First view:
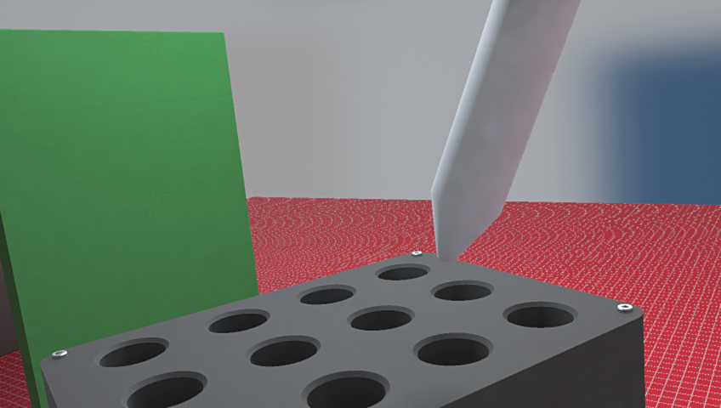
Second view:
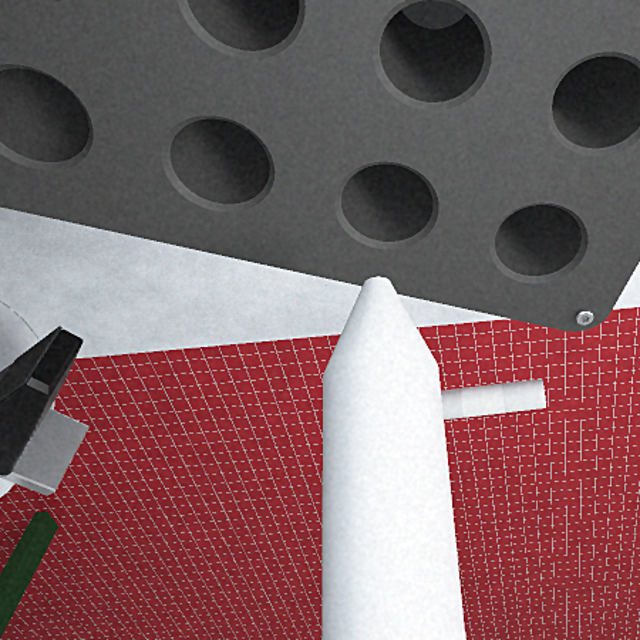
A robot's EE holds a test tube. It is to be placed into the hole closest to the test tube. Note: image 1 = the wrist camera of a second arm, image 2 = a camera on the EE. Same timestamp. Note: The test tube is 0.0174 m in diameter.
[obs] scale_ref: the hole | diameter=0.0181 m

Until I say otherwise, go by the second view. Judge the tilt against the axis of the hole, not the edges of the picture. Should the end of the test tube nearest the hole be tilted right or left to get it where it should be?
right

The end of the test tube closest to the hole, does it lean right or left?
It leans left.

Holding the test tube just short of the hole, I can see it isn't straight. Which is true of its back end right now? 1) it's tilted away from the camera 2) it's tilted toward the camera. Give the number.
1

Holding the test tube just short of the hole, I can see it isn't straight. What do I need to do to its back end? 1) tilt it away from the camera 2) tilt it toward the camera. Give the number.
2
